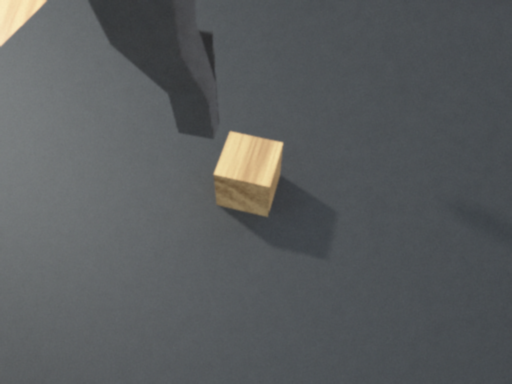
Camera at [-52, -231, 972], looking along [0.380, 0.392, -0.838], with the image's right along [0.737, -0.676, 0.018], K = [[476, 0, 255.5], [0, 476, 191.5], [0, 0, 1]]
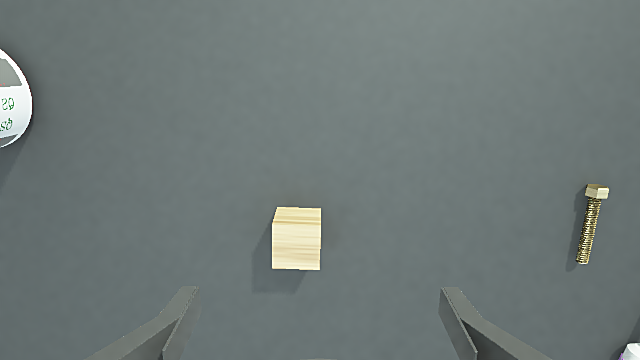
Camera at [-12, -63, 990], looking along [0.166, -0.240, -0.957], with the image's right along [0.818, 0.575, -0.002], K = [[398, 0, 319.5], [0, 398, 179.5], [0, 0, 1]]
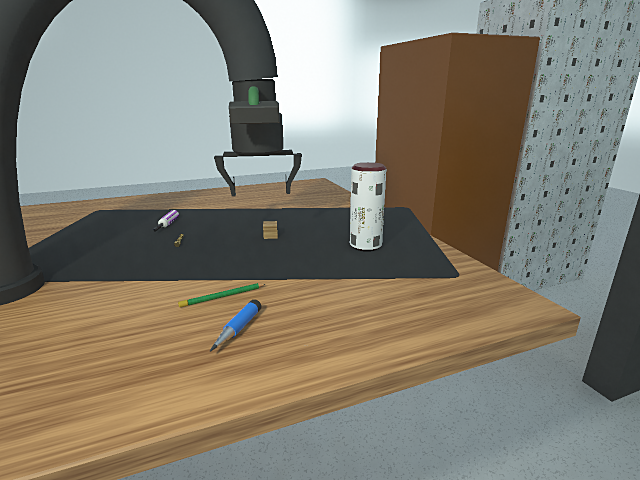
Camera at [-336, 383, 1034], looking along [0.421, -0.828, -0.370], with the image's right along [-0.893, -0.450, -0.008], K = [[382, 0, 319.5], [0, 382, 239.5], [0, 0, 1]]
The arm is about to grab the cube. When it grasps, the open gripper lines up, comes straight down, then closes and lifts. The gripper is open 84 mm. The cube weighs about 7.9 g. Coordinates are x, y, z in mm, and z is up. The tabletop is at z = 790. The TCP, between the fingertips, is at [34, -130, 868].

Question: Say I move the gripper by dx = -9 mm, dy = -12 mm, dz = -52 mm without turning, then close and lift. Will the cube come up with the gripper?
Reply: No

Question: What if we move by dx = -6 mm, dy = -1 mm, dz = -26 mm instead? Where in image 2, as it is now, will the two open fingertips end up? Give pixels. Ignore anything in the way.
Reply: [203, 257] and [407, 258]

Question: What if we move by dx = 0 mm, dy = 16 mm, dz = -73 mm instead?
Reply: [257, 195] and [419, 195]

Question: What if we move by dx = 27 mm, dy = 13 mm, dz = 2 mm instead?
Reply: [283, 314] and [523, 315]

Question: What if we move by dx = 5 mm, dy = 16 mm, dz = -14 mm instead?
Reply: [244, 253] and [466, 254]
